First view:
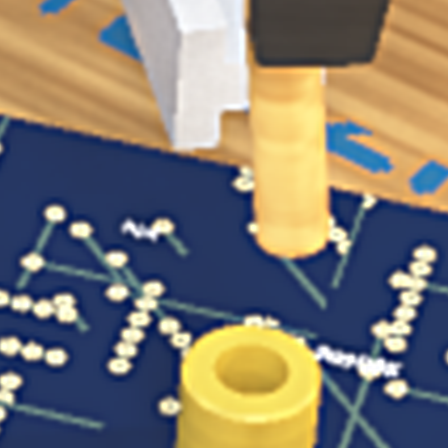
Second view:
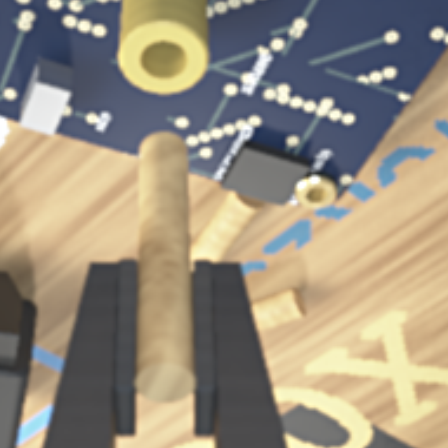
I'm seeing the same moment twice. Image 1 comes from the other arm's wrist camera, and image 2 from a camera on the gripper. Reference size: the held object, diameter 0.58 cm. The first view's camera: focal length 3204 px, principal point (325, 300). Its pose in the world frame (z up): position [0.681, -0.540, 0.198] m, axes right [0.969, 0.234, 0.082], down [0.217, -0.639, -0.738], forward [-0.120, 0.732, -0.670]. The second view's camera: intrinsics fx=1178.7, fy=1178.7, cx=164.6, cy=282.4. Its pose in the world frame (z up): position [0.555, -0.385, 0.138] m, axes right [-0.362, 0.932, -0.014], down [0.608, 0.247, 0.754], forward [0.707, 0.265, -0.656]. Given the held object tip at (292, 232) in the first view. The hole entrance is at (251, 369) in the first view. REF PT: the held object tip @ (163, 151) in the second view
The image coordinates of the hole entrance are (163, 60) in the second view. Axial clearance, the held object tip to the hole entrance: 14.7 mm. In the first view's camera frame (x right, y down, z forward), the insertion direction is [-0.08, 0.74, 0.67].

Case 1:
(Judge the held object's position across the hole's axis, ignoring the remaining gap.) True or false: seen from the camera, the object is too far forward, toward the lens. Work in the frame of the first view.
False

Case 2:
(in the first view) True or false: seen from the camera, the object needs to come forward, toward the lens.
True

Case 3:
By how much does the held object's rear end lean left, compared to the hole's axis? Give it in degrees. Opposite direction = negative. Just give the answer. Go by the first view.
+6.4

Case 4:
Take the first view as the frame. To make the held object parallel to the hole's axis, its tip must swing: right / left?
Left
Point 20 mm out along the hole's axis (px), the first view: (268, 184)
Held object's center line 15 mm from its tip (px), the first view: (285, 83)
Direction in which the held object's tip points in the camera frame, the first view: [0.03, 0.74, 0.67]
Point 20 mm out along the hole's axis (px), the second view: (161, 167)
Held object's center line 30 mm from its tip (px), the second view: (165, 325)
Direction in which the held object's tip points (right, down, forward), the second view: [0.00, -0.68, 0.74]
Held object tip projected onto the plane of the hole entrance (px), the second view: (165, 74)
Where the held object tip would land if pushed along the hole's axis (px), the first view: (279, 367)

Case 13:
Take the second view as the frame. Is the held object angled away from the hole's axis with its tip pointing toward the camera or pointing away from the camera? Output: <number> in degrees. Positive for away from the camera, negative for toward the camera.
+6.4
